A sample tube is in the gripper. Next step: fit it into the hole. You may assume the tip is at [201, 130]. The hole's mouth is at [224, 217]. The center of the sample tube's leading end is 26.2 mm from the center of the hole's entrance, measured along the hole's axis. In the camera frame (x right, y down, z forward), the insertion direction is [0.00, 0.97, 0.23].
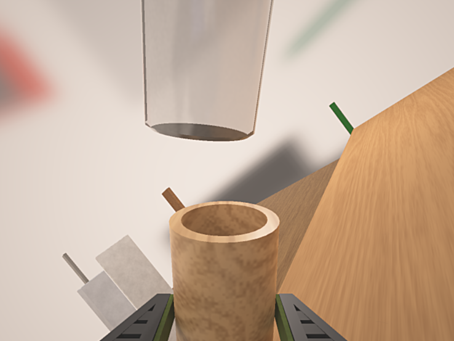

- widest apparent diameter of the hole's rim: 86 px
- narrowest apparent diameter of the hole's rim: 32 px
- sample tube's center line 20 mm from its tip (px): [207, 28]
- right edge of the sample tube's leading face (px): [248, 135]
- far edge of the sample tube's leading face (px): [203, 124]
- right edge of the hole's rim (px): [266, 216]
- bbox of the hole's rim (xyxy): [181, 204, 267, 235]
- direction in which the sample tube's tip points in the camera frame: [-0.10, 0.92, 0.37]
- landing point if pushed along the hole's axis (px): [203, 236]

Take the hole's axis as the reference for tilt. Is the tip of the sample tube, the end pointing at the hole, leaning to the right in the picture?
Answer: No

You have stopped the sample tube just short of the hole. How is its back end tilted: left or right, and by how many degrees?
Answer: Right, 5°

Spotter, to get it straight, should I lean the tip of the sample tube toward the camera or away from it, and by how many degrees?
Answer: Toward the camera, 9°

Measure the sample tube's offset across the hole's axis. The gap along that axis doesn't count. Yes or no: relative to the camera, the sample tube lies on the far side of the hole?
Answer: No

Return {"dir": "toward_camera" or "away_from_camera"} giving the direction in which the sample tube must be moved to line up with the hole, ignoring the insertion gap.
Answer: {"dir": "away_from_camera"}

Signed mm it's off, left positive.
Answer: 5.8 mm

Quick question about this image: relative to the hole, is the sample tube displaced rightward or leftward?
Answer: It's displaced leftward.
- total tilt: 11 degrees
